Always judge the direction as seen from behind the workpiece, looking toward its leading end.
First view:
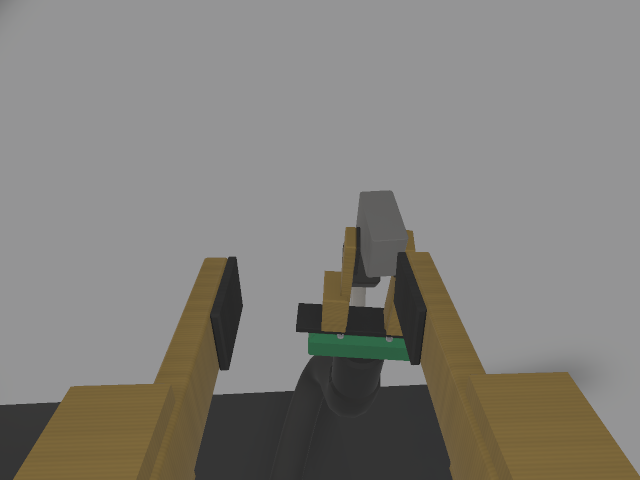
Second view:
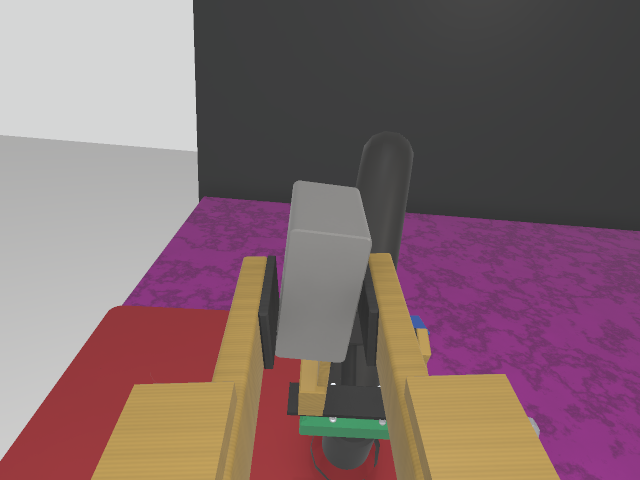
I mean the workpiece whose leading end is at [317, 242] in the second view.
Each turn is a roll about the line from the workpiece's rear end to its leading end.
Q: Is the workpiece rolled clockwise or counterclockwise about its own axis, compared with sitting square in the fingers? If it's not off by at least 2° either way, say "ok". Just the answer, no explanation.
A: clockwise

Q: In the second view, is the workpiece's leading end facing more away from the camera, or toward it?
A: away

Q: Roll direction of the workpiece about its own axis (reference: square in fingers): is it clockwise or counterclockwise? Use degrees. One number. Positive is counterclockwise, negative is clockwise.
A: -9.3
